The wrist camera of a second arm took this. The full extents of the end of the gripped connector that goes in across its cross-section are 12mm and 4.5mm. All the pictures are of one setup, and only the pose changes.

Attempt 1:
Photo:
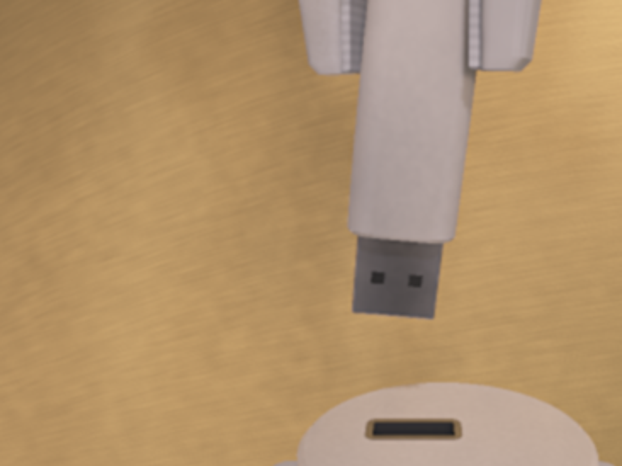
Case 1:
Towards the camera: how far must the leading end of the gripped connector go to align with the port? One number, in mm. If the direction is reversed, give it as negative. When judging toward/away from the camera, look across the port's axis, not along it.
+2.8
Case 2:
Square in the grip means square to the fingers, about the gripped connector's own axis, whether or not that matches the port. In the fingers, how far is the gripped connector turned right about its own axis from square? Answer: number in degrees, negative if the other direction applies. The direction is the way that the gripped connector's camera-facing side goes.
+23
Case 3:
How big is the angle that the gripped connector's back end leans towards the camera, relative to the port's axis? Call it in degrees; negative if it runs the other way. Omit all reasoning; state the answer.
+3

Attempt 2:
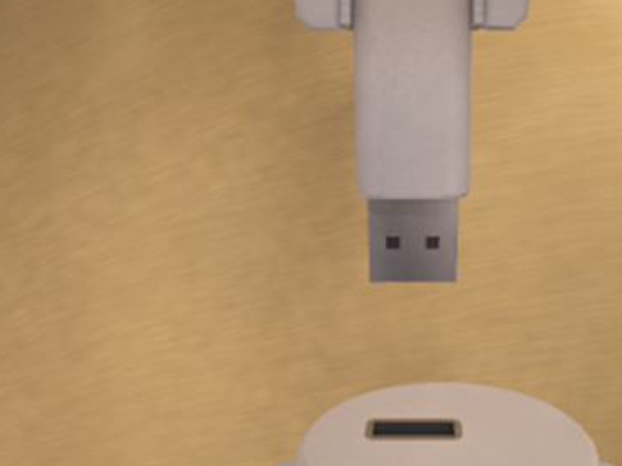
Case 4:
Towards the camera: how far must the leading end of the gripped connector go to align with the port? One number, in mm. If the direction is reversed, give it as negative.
0.0
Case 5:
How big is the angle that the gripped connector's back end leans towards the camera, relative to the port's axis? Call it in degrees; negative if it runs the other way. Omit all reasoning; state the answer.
0

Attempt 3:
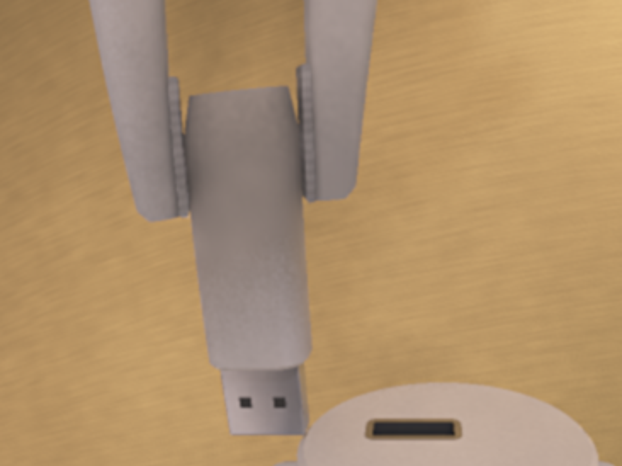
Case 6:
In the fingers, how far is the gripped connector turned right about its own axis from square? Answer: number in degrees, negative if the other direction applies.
-18
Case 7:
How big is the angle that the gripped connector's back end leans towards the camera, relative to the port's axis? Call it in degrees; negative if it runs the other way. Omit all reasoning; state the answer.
+2

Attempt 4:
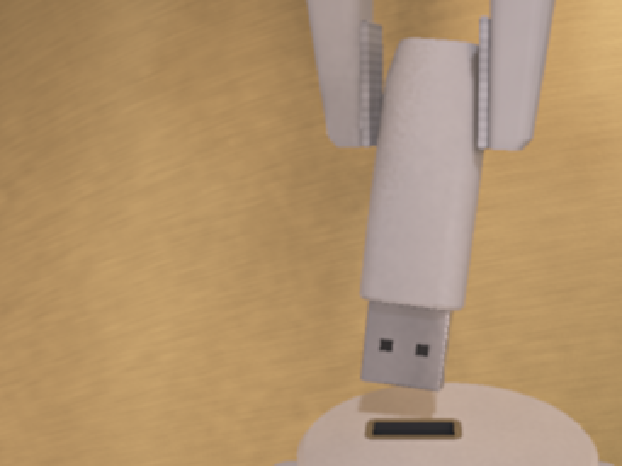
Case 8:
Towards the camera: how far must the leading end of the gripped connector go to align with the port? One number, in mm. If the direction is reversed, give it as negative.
-0.4
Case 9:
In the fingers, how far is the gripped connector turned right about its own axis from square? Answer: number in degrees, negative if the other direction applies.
+7
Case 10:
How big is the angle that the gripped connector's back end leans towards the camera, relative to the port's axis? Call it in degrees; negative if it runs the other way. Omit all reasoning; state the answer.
-13

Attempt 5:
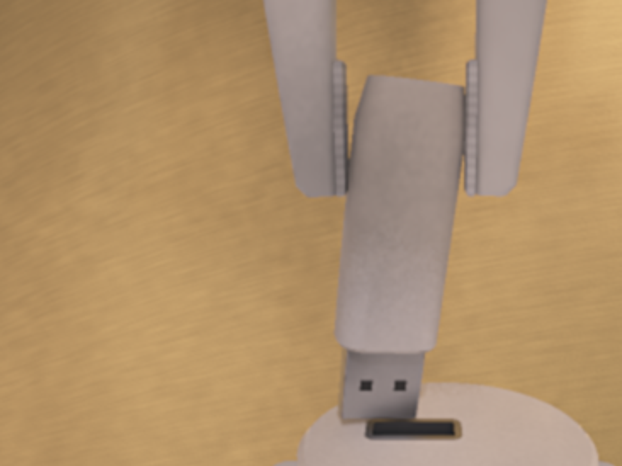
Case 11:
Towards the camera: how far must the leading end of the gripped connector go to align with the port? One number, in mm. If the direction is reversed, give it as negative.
+3.6
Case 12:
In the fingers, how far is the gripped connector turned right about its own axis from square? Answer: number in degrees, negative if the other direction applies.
+14
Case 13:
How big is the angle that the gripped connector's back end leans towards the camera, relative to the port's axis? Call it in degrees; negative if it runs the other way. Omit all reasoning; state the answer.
+1

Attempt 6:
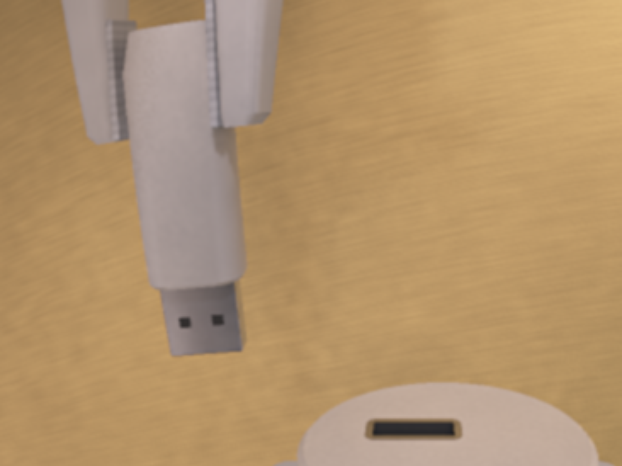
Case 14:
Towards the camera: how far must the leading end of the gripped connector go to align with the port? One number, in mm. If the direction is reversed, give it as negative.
+12.2
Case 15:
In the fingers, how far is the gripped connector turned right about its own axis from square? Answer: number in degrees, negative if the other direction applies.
+18
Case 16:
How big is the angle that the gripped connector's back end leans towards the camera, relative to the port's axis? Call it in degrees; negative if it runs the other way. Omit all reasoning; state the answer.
+4

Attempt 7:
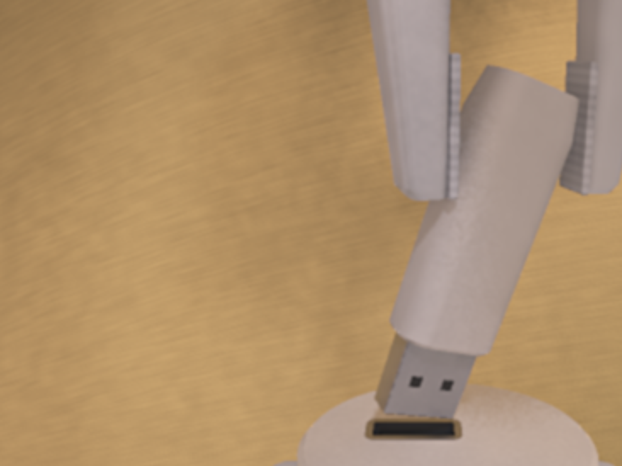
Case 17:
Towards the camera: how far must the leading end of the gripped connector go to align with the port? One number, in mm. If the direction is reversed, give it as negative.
-0.3
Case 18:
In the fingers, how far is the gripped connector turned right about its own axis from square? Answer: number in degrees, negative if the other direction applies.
+4
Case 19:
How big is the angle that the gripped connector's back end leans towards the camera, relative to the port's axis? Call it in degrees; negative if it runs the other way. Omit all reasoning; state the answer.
+1
